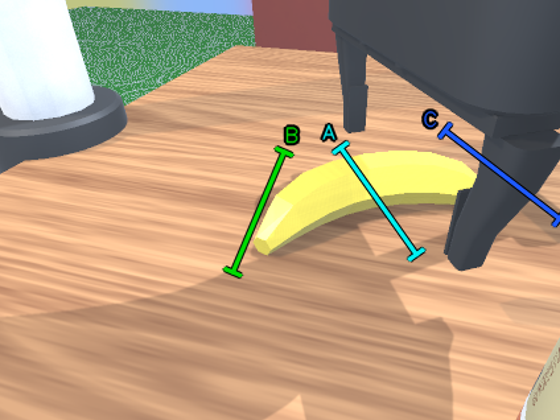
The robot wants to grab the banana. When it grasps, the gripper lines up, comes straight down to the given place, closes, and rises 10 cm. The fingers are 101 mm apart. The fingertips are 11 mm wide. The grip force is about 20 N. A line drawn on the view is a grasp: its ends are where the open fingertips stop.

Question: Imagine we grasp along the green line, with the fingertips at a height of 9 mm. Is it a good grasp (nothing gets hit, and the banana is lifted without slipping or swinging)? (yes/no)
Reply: no
